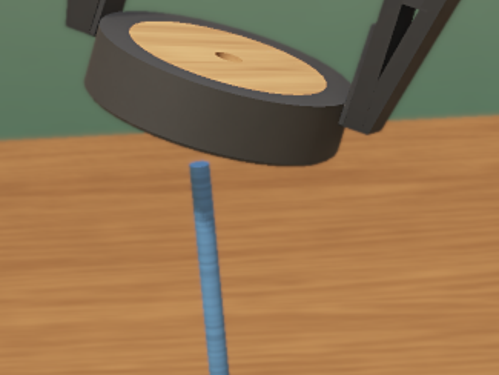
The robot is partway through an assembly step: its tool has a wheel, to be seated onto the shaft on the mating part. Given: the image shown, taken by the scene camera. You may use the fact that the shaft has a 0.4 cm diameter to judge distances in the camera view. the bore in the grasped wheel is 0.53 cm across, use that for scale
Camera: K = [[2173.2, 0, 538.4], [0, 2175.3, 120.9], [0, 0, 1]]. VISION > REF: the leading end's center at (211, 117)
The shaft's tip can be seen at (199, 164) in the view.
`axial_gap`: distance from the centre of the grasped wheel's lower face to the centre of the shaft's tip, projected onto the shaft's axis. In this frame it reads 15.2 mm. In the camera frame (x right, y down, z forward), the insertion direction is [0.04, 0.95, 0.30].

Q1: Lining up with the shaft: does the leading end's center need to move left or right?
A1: Left
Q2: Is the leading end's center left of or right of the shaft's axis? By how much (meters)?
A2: 0.003 m right
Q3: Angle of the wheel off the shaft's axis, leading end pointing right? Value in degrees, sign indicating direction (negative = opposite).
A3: -20
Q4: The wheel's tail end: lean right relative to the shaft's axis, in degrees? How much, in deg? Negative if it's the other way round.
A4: 20
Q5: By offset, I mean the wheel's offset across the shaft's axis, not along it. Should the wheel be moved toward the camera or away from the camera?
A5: away from the camera
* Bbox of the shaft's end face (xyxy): [189, 160, 209, 167]
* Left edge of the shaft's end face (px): (189, 165)
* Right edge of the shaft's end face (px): (209, 163)
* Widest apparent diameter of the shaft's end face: 20 px
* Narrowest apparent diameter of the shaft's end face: 6 px
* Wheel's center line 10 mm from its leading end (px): (225, 67)
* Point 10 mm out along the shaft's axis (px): (194, 115)
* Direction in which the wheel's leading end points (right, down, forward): [-0.30, 0.92, 0.23]
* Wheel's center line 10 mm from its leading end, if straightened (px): (206, 66)
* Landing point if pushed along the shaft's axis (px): (218, 193)
